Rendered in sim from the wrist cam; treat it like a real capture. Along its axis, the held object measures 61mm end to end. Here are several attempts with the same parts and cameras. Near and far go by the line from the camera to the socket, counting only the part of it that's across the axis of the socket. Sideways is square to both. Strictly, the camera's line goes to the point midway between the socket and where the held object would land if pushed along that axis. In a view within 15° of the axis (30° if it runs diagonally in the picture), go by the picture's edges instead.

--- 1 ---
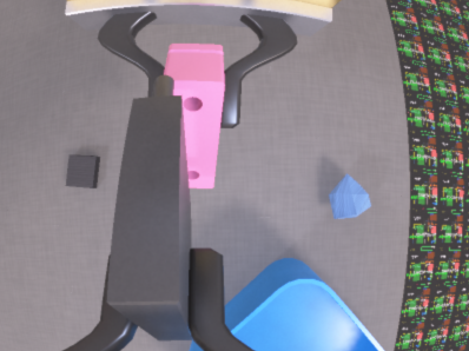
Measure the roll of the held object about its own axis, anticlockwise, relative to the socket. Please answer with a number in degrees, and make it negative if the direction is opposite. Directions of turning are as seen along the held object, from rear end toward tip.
2

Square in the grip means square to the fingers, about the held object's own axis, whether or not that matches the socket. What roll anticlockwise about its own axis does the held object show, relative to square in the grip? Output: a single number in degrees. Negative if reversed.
0

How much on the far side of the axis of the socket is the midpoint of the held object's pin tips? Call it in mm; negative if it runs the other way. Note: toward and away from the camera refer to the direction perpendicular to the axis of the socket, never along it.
-8
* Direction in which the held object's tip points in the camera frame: [-0.05, -0.92, 0.38]

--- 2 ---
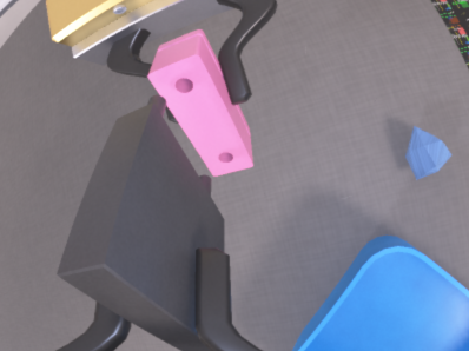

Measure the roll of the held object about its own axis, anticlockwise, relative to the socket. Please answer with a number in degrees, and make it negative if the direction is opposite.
-1

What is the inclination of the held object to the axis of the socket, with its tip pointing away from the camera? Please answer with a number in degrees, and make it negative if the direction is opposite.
5

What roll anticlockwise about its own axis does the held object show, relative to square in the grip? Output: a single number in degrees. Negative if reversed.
23

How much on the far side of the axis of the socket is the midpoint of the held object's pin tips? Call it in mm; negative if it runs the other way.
2
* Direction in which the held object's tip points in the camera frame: [0.03, -0.84, 0.54]

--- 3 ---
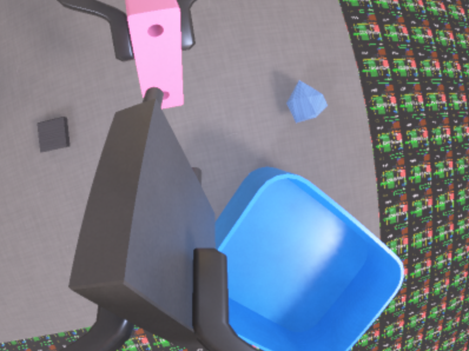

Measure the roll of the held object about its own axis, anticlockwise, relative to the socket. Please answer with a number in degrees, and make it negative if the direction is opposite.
17

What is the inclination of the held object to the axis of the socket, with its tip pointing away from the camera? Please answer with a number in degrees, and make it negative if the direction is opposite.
16

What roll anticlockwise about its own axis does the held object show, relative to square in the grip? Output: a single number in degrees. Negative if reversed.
17

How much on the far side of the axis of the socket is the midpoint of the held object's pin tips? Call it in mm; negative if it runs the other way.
0
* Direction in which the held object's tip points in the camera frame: [-0.02, -0.88, 0.47]

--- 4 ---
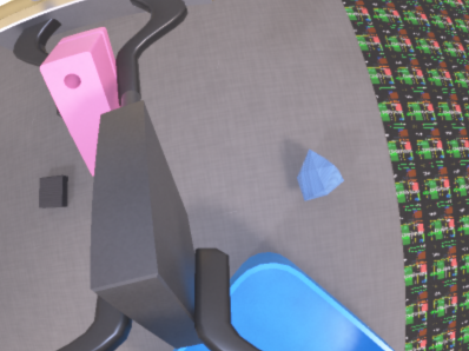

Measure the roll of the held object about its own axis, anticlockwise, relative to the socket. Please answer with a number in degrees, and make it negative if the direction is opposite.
5

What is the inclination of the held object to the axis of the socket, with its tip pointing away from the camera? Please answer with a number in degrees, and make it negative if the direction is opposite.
3

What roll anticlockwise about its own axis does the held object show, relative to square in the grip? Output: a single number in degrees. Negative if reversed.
10
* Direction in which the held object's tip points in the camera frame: [-0.19, -0.86, 0.48]

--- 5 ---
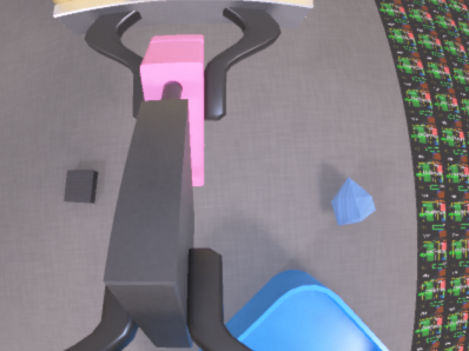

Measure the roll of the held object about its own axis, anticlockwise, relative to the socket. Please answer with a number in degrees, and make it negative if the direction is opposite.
0

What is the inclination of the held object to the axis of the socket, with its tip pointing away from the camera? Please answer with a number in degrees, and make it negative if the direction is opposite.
0

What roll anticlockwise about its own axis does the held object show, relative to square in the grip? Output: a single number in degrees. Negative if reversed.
0

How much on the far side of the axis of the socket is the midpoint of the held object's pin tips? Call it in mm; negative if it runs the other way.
0
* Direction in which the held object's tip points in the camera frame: [-0.02, -0.88, 0.47]

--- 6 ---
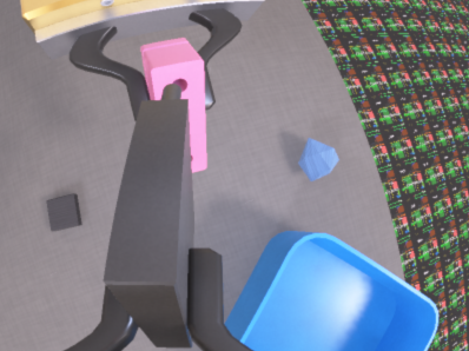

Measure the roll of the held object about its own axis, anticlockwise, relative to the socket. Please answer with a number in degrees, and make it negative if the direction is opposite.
-1

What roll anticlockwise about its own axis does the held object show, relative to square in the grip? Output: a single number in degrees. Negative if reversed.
0

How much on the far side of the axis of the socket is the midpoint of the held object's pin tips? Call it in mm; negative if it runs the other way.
-8
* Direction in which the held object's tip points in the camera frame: [-0.02, -0.88, 0.47]
